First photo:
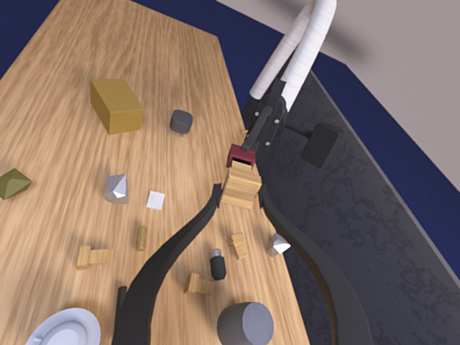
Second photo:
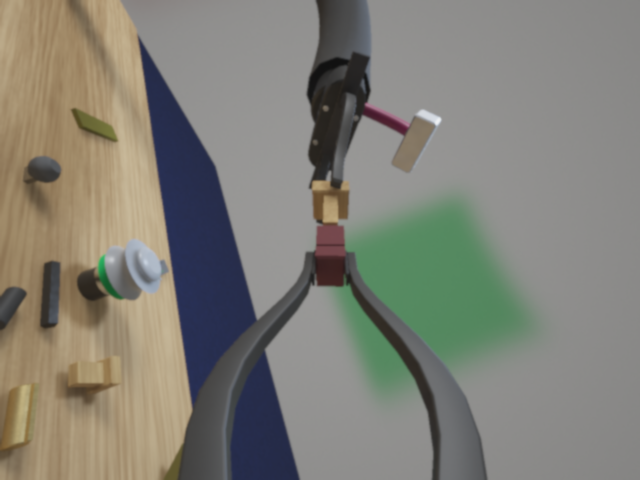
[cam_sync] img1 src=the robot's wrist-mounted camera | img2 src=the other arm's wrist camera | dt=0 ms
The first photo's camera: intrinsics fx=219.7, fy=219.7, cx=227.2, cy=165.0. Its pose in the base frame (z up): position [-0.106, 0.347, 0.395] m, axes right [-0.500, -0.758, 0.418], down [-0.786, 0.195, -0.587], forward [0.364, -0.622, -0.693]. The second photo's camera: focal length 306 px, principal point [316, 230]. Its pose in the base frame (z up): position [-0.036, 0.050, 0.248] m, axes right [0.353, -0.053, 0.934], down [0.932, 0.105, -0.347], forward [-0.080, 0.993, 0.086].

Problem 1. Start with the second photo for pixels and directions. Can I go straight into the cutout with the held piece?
Yes. It's lined up and straight, so guide it straight in.
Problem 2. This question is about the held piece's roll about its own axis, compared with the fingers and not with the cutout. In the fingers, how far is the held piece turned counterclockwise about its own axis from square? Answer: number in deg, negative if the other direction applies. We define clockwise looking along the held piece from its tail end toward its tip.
-18
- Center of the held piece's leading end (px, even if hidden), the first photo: [240, 167]
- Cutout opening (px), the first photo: [240, 164]
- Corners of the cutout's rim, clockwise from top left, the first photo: [232, 156], [251, 162], [248, 171], [229, 165]
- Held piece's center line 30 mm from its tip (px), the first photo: [240, 186]
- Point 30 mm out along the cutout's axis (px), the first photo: [240, 182]
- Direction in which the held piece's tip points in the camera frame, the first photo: [0.06, -0.46, 0.89]
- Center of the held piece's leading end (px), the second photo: [330, 233]
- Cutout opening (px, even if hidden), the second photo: [330, 241]
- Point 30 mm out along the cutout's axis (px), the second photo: [330, 209]
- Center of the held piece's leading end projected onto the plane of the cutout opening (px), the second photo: [330, 241]
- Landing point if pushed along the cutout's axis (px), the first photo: [240, 163]
